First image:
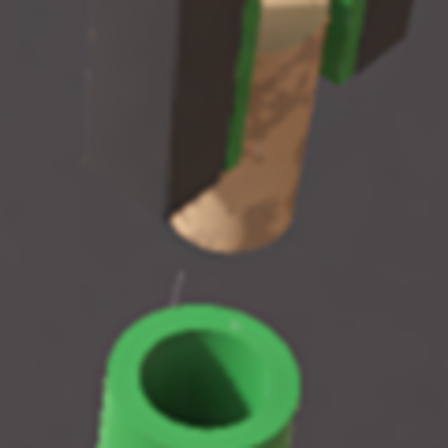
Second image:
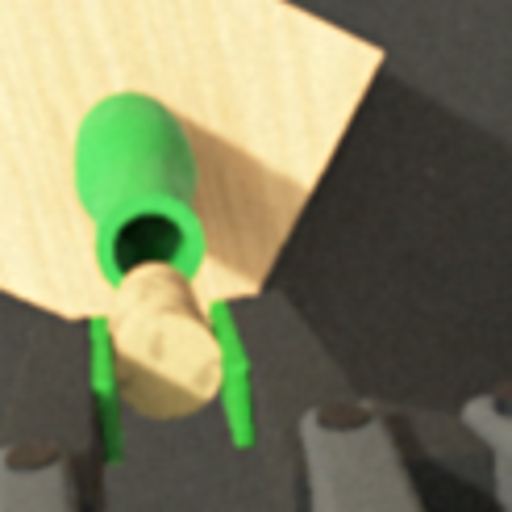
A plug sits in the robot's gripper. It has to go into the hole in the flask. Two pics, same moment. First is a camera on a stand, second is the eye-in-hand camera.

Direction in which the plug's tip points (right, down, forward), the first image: [0.02, 0.63, 0.77]
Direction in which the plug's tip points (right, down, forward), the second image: [-0.01, -0.32, 0.95]
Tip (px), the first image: [229, 204]
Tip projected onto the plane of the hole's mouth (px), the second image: [146, 253]
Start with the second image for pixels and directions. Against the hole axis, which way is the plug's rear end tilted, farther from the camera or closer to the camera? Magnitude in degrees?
1° closer
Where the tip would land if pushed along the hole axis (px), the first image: [204, 386]
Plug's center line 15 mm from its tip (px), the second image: [162, 338]
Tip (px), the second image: [156, 303]
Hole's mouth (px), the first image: [203, 378]
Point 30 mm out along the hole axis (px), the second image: [162, 309]
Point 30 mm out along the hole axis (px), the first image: [233, 160]
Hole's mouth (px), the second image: [149, 249]
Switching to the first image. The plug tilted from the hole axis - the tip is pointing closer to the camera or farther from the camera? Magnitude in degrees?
0°
